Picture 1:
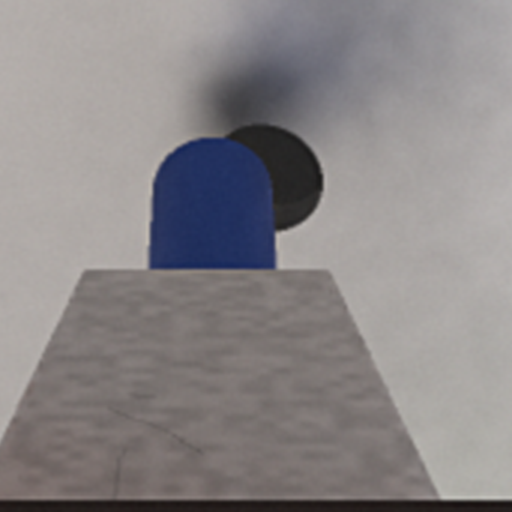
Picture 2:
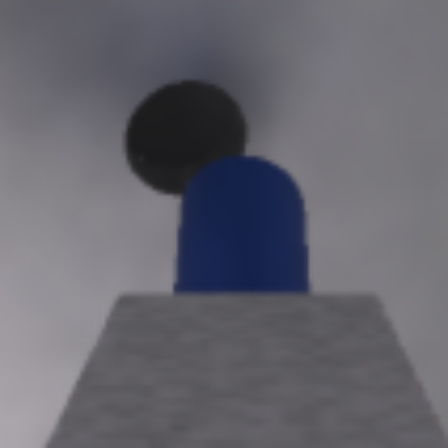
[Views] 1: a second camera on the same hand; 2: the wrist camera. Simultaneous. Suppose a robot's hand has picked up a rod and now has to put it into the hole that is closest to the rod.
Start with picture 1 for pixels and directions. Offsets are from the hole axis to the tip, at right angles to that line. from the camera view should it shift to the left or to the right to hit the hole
to the right
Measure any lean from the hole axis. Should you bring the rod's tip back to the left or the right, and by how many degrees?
The right, 11°
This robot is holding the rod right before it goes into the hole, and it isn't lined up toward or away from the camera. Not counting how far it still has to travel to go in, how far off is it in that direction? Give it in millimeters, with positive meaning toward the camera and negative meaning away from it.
+1 mm
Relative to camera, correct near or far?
Far
